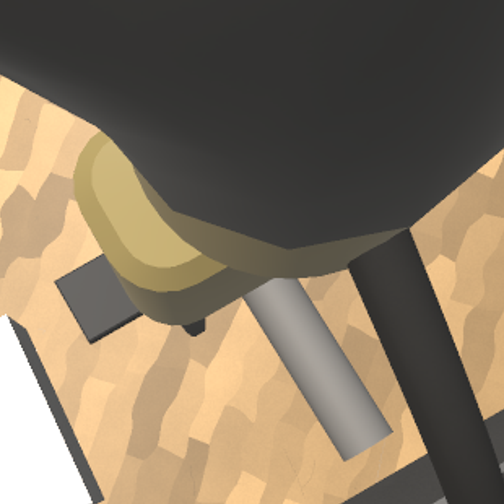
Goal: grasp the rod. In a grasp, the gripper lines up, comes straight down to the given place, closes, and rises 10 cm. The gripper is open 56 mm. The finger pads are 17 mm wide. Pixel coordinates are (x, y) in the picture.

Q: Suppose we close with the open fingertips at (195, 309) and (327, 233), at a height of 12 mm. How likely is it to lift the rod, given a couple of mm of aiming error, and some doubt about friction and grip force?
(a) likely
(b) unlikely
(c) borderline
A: c
